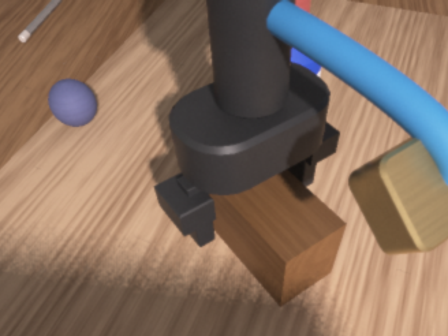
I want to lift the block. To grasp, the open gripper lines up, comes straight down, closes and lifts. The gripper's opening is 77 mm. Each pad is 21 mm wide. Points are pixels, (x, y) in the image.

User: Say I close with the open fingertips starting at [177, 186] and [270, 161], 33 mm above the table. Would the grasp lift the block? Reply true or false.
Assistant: false
